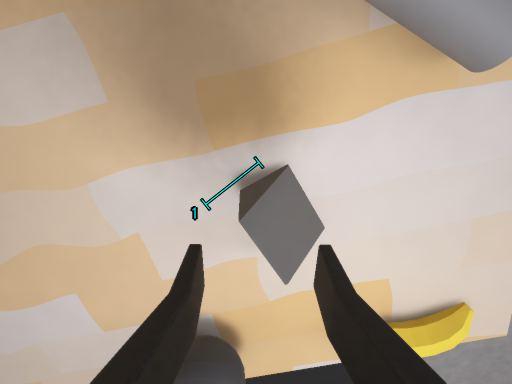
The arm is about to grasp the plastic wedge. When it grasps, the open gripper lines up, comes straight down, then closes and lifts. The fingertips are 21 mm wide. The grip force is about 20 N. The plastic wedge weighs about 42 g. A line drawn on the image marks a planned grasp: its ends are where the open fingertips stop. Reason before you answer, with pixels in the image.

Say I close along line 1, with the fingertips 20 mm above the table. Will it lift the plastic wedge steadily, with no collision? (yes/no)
Open fingertips: (205, 204) and (258, 162)
Way in: clear.
Between the pads: nothing. They close 3 mm to the side of it.
Answer: no
